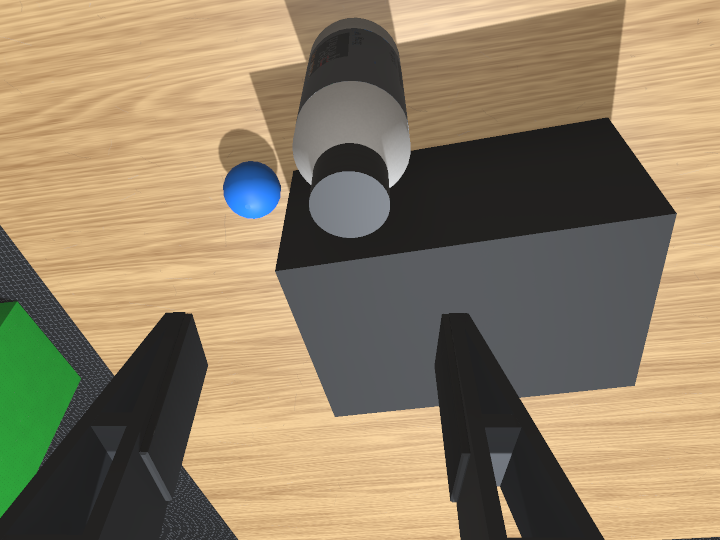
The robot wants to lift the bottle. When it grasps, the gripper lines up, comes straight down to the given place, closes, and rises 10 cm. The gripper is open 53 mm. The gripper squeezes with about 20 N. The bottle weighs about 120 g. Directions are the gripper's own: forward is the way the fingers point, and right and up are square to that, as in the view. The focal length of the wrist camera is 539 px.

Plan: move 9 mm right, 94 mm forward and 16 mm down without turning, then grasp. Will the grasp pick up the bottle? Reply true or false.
true

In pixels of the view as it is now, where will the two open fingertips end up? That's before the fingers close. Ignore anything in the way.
(289, 173) and (431, 173)
